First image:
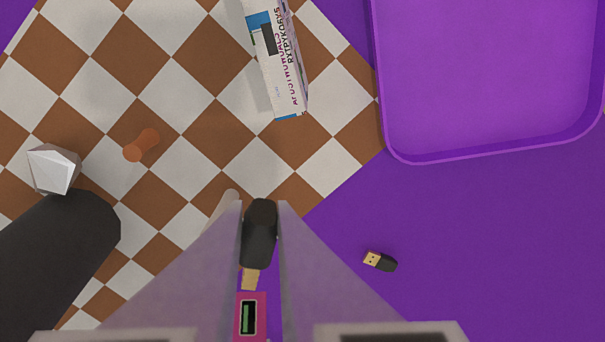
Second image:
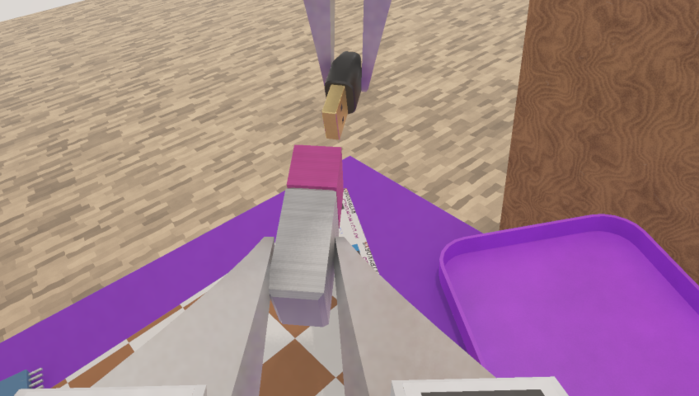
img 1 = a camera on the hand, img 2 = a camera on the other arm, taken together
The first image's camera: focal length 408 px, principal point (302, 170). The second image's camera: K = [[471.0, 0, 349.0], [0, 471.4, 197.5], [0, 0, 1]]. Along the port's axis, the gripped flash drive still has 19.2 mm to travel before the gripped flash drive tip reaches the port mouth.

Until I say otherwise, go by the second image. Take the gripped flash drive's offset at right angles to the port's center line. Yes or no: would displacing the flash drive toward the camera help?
Yes
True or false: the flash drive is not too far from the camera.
False
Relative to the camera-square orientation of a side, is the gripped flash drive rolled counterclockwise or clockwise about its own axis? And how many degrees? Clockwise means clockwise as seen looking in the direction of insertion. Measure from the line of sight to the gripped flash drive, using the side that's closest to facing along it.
clockwise, 18.3 degrees
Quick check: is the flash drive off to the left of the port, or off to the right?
It's off to the right.
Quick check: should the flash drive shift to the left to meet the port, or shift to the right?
It should shift to the left.
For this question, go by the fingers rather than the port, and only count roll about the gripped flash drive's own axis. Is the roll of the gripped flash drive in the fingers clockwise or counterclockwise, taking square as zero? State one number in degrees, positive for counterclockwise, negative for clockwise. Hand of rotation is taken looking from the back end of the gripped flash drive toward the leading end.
-3.4
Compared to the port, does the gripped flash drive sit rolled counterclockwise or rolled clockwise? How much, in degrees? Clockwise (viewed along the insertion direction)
clockwise, 3.4 degrees
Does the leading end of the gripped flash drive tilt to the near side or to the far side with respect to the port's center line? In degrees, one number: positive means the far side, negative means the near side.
+1.3
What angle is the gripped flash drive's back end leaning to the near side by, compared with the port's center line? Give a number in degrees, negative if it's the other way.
+1.3
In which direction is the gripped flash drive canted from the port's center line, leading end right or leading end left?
left
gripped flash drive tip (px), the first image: (249, 273)
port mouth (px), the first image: (248, 317)
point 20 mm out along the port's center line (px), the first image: (247, 283)
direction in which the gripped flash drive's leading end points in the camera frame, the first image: [-0.21, 0.73, 0.65]
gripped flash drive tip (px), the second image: (330, 126)
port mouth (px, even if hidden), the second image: (320, 168)
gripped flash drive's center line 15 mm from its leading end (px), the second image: (342, 92)
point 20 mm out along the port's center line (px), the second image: (328, 114)
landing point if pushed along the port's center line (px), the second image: (323, 177)
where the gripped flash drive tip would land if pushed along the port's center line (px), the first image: (250, 305)
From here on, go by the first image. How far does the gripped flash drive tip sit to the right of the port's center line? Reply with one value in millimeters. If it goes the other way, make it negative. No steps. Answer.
+0.8
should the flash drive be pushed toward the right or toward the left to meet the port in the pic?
toward the left
